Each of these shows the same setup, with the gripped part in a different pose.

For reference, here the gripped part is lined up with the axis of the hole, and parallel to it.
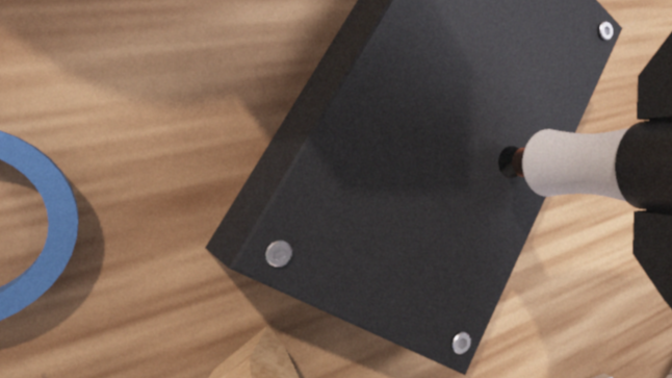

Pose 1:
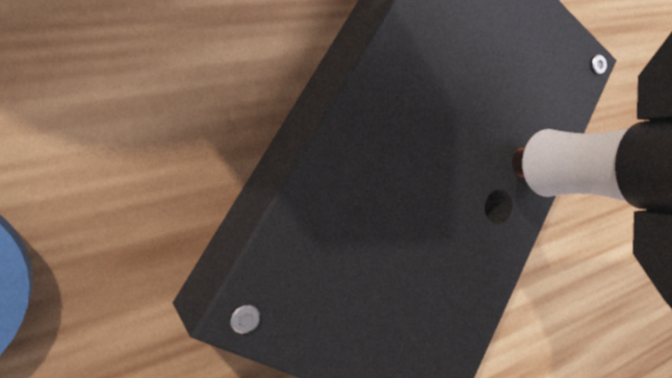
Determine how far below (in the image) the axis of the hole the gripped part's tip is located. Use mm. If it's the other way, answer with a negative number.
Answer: -10

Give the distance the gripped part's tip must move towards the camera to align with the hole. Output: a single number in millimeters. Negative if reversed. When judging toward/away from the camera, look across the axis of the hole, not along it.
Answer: 5
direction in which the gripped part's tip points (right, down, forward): [-0.56, -0.03, 0.83]
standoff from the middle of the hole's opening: 0 mm

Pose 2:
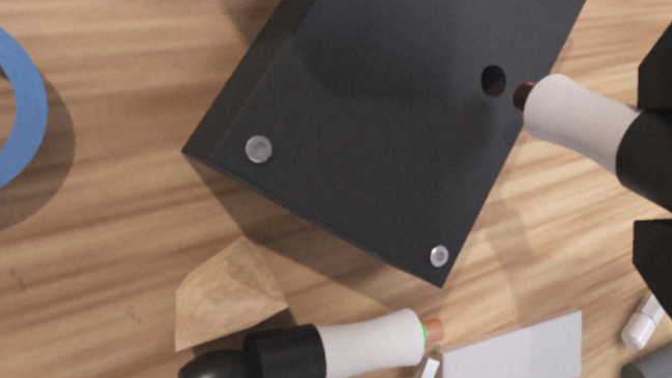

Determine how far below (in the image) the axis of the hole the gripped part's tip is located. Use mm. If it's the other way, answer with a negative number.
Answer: 4

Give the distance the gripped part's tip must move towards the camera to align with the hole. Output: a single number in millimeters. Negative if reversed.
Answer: 1
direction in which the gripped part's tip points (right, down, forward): [-0.56, -0.37, 0.74]
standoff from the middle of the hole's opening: 9 mm

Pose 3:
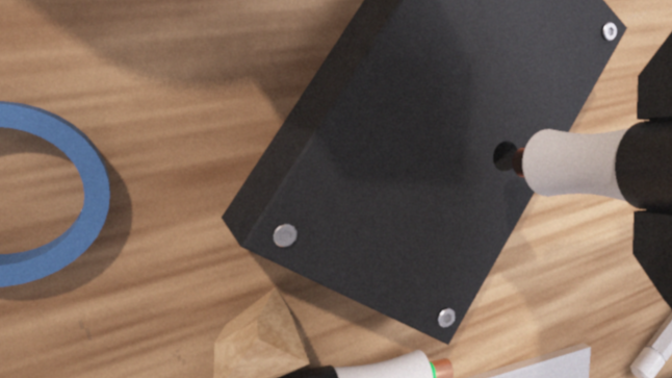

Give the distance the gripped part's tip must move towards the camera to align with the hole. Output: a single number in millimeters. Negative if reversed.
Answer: -4
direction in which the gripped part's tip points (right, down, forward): [-0.56, -0.03, 0.83]
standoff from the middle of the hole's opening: 12 mm

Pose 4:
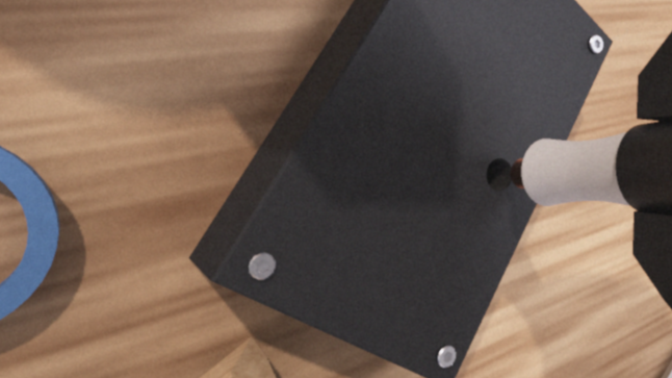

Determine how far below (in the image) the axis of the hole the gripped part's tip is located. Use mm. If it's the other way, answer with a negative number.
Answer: 0

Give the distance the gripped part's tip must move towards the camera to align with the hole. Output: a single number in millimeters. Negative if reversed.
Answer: 2
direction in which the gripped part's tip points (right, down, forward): [-0.57, 0.03, 0.82]
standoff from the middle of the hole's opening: 5 mm

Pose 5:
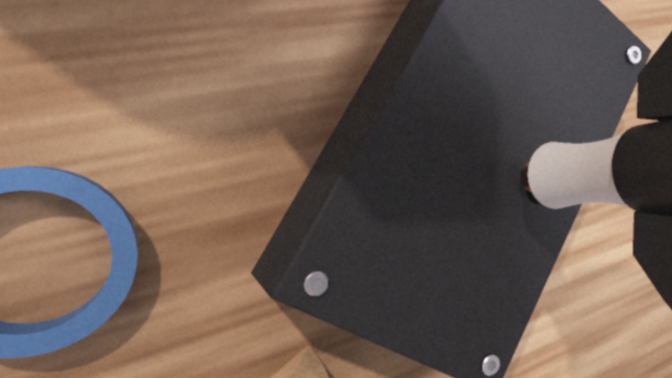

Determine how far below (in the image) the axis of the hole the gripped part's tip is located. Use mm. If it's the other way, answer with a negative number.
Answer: -2

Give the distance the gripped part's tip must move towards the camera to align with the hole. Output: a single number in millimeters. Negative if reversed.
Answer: -4
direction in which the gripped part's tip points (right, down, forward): [-0.49, 0.05, 0.87]
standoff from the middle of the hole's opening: 3 mm

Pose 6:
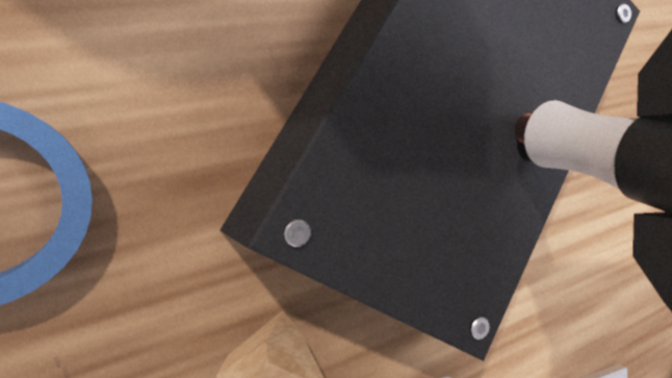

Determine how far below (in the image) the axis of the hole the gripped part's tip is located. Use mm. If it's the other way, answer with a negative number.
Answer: -4

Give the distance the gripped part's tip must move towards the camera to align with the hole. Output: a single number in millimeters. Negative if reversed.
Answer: -1
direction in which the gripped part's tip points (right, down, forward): [-0.54, -0.22, 0.81]
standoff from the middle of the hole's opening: 1 mm

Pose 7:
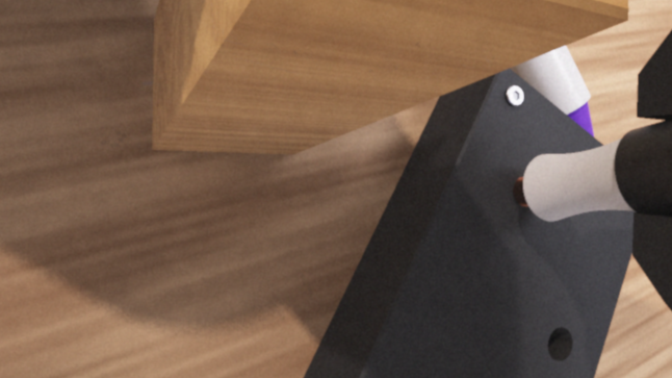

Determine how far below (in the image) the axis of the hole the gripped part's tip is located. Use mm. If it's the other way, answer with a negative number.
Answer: -31

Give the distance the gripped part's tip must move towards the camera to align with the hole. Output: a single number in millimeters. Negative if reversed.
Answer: -13
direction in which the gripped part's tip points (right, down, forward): [-0.55, 0.13, 0.82]
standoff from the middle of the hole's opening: 0 mm
